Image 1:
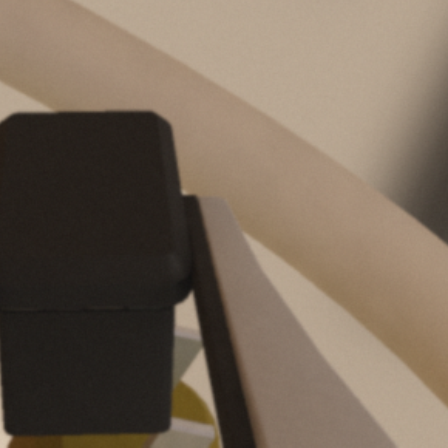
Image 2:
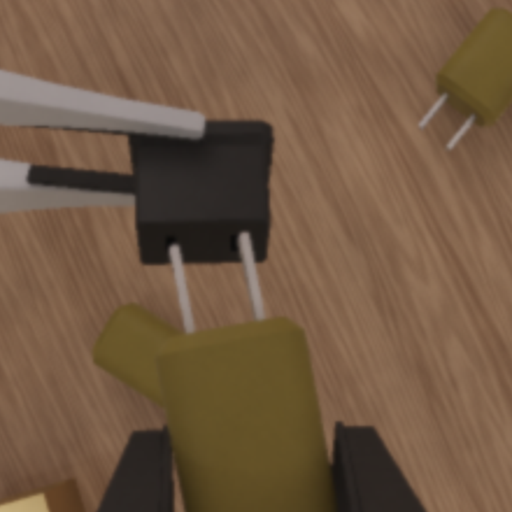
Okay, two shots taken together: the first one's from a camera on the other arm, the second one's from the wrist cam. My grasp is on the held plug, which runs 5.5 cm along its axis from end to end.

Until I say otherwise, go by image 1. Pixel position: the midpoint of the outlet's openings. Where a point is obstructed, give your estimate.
(86, 345)

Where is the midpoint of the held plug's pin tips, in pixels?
(186, 375)

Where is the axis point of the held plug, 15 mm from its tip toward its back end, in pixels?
(142, 440)

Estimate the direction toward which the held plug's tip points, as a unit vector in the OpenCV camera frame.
[0.33, -0.76, -0.55]

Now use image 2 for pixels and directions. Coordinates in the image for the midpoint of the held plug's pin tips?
(208, 241)

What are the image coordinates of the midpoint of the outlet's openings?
(203, 244)

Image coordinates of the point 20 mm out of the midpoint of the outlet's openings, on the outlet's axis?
(205, 337)

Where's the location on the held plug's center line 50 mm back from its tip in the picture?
(260, 510)

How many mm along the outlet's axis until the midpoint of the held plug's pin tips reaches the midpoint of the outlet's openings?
6.1 mm

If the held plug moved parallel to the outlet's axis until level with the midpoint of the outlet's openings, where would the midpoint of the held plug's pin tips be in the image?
(207, 213)

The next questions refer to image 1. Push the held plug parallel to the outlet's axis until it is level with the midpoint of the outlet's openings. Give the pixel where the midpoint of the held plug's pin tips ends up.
(188, 337)

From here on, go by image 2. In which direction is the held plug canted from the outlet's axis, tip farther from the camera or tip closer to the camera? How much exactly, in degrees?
closer, 20°

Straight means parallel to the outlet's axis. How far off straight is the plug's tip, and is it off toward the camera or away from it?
20°, toward the camera

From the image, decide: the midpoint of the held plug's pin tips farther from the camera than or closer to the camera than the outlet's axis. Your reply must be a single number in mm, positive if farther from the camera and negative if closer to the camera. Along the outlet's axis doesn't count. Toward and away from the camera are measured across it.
-12.0

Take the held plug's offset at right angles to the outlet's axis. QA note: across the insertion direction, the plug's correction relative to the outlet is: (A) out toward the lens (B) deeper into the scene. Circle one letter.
B

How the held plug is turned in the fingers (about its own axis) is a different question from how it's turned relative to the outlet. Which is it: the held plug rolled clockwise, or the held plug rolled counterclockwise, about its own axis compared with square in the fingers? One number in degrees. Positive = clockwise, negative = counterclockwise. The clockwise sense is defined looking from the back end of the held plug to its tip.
+2

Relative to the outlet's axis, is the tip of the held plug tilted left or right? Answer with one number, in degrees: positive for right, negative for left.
-10

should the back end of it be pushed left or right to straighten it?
left

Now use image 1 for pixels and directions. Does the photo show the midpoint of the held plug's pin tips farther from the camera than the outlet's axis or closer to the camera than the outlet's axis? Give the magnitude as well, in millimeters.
farther, 1.7 mm
